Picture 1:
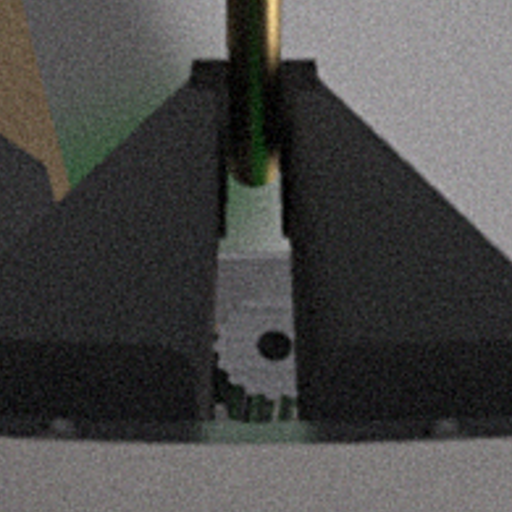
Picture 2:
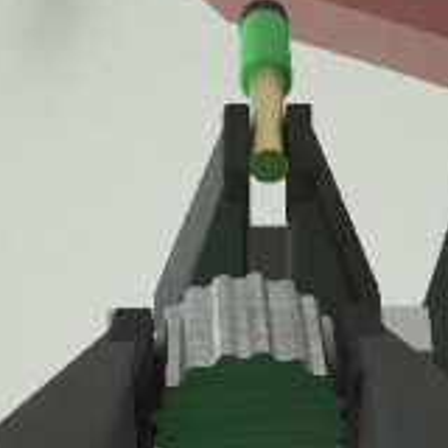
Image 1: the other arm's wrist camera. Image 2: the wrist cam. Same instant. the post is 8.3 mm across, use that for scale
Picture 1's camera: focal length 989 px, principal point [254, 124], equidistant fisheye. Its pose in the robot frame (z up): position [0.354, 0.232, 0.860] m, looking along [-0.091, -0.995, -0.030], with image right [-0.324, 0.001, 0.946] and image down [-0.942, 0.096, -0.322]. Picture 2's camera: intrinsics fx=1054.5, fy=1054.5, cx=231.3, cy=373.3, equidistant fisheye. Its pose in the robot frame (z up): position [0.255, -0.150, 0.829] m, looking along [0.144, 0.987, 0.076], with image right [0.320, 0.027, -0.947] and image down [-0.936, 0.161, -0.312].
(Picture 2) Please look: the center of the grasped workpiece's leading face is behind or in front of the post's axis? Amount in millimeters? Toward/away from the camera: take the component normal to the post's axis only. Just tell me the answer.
3.8 mm in front
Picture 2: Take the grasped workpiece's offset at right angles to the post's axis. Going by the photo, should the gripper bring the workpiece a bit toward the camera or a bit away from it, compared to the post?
A bit away from the camera, 3.8 mm.
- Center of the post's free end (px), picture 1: [254, 168]
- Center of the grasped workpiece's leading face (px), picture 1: [274, 345]
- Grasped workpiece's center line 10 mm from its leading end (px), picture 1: [271, 366]
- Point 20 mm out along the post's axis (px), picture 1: [254, 235]
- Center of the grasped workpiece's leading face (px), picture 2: [244, 348]
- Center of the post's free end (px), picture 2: [269, 166]
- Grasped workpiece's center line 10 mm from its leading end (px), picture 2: [247, 389]
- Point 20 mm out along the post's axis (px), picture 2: [270, 211]
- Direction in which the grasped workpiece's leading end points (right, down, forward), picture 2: [-0.04, -0.63, 0.77]
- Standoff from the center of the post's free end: 70.3 mm
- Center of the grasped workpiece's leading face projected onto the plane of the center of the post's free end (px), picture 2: [246, 150]
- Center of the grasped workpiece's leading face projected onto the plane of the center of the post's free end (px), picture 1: [281, 152]
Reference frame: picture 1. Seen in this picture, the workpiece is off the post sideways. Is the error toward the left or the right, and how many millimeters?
Toward the right, 4.7 mm
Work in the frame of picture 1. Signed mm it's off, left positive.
-4.7 mm
